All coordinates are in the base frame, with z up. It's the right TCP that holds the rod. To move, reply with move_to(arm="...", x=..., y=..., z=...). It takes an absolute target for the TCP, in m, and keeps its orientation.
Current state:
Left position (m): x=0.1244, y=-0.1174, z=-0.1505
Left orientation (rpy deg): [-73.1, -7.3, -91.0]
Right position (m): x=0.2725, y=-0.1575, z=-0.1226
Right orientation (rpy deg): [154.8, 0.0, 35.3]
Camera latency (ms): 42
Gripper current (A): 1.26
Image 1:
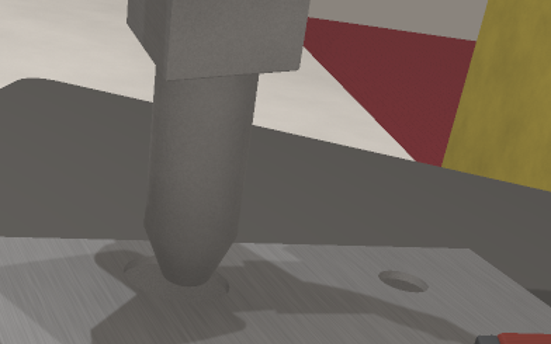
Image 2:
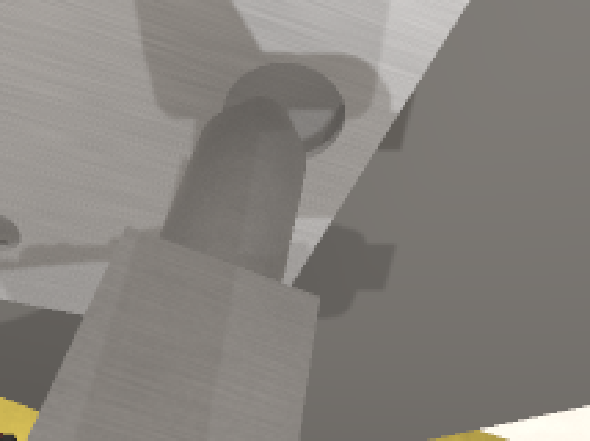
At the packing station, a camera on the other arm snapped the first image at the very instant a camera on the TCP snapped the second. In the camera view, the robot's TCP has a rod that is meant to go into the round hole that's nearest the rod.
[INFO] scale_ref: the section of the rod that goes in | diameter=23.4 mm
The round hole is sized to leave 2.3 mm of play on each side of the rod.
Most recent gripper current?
1.26 A
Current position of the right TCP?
x=0.2725, y=-0.1575, z=-0.1226
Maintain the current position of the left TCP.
move_to(arm="left", x=0.1244, y=-0.1174, z=-0.1505)
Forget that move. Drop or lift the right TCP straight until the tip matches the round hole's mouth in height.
move_to(arm="right", x=0.2725, y=-0.1575, z=-0.1269)
